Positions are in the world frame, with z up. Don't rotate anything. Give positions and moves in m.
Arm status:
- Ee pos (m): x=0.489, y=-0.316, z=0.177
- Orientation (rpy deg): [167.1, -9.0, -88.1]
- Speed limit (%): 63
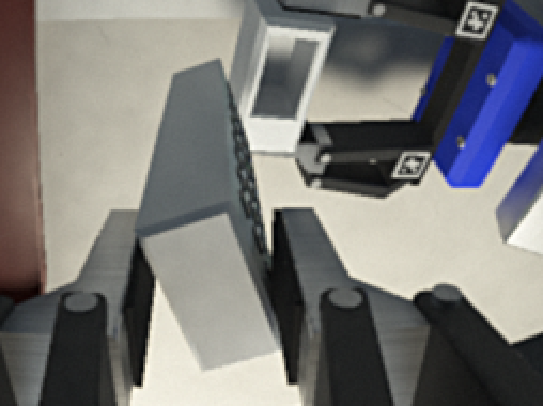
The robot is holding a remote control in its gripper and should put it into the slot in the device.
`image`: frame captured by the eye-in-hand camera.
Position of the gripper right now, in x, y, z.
x=0.489, y=-0.316, z=0.177
